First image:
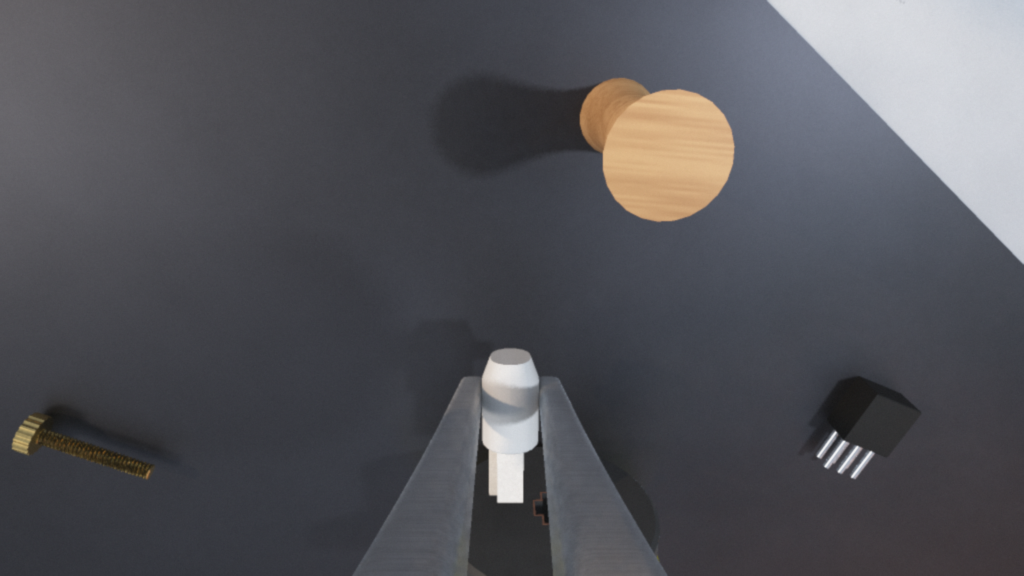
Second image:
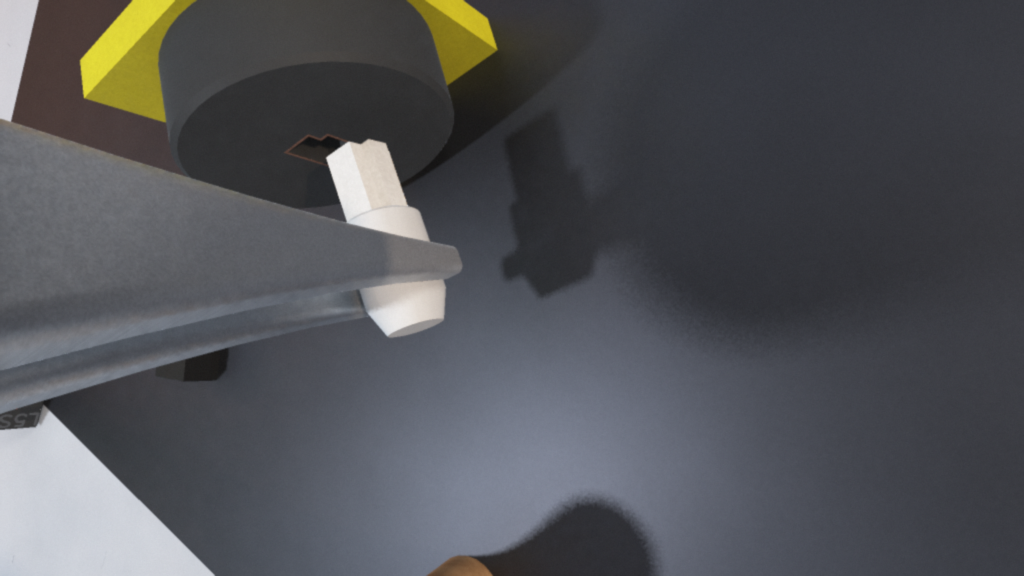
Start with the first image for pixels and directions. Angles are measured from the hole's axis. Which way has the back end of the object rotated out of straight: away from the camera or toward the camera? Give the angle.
Away from the camera, 7°

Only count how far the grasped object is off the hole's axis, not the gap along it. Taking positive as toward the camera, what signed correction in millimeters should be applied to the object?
-3.4 mm

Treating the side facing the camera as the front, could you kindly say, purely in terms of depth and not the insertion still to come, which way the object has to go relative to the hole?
Toward the back

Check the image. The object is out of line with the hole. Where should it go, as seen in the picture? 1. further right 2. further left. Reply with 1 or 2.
1
